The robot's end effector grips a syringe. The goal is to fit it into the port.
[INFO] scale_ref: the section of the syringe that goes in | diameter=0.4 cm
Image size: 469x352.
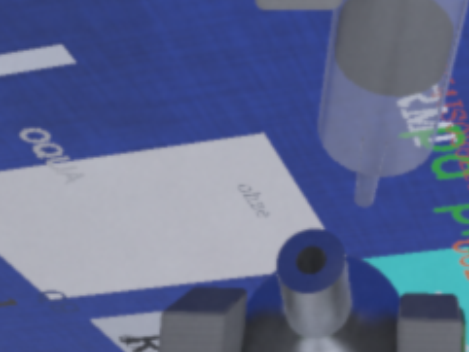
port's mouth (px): (311, 260)
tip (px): (363, 198)
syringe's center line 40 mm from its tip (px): (397, 19)
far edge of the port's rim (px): (309, 246)
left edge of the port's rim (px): (295, 262)
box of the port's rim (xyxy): [295, 246, 326, 274]
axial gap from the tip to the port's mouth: 0.0106 m
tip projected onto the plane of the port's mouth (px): (366, 234)
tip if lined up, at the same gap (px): (305, 225)
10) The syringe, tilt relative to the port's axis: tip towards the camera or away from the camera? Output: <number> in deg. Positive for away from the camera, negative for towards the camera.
-3
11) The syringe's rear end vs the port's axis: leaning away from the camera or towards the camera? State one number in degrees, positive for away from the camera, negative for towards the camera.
3
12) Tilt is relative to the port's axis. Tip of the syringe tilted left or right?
Left
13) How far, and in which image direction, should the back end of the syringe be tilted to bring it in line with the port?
10° to the left
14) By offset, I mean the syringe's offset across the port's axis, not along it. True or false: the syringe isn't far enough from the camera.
False
